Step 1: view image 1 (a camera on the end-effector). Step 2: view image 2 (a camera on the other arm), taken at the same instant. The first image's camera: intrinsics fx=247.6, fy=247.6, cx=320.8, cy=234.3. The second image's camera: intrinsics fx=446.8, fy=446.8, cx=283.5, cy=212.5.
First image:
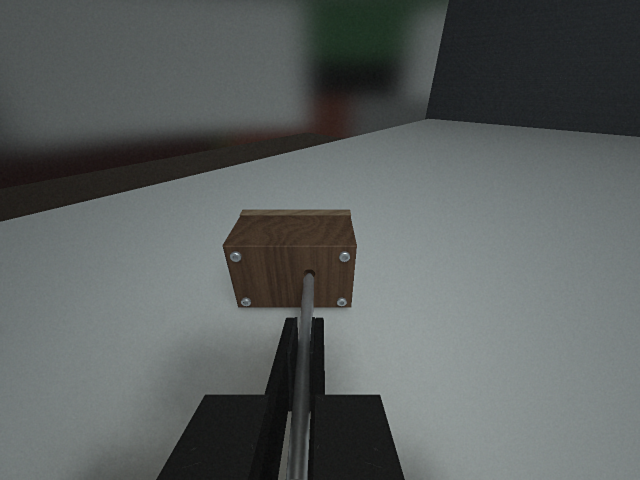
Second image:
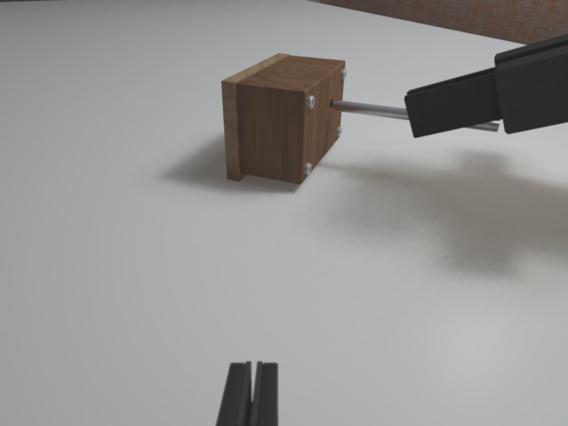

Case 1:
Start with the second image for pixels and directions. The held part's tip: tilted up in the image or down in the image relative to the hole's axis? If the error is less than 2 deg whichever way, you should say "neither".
neither

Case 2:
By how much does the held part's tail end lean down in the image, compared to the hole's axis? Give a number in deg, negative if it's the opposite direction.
0
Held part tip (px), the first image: [309, 275]
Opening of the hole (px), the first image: [309, 273]
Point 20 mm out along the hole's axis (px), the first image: [307, 305]
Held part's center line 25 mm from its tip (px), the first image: [306, 317]
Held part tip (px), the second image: [333, 105]
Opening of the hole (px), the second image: [331, 105]
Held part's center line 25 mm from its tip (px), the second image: [386, 111]
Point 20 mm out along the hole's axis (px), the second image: [372, 110]
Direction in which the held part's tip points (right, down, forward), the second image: [-0.93, -0.20, 0.31]
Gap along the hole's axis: 1.2 mm
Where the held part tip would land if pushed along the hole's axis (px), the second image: [331, 104]
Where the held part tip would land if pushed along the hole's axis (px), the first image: [309, 273]
